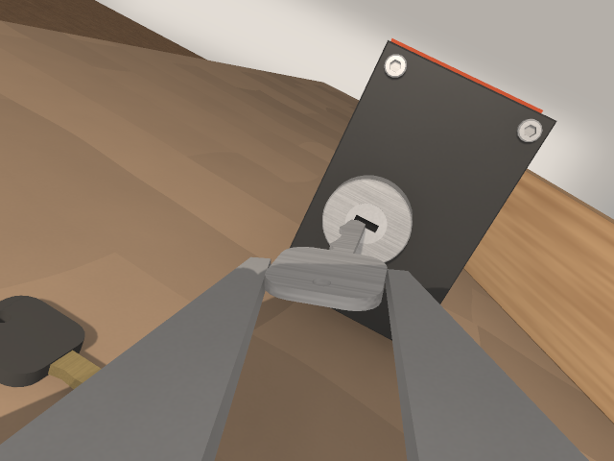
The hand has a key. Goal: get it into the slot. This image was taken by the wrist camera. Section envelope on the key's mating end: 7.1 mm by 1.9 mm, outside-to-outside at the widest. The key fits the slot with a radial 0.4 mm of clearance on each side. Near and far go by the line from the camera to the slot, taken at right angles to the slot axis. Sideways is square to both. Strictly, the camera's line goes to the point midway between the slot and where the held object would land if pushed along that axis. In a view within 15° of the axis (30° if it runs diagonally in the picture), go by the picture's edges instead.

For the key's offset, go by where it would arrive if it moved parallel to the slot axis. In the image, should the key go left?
No

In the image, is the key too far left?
Yes

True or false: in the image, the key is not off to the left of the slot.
False

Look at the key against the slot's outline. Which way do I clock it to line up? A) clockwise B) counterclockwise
A
